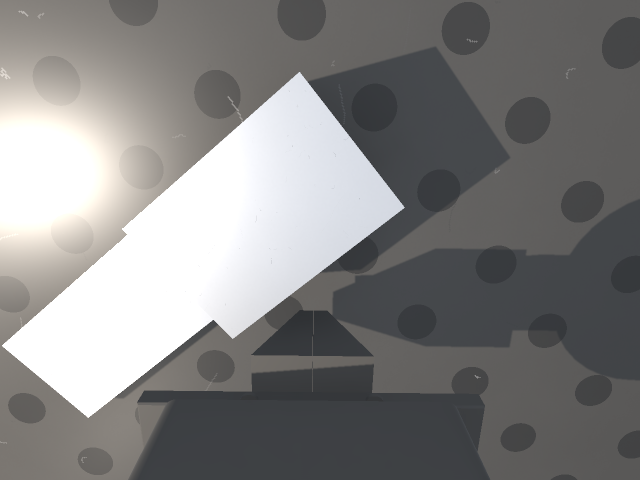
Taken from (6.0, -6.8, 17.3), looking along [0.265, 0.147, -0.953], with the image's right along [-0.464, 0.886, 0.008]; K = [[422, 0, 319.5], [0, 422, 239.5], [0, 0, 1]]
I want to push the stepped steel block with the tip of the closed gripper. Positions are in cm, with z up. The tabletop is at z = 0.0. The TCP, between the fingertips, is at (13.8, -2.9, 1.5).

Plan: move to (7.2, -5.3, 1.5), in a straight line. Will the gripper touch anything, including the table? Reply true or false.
true

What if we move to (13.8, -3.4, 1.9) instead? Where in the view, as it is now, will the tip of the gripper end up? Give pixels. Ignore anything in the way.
(303, 323)

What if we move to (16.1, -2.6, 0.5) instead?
(295, 355)

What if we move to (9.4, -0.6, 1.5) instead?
(413, 260)
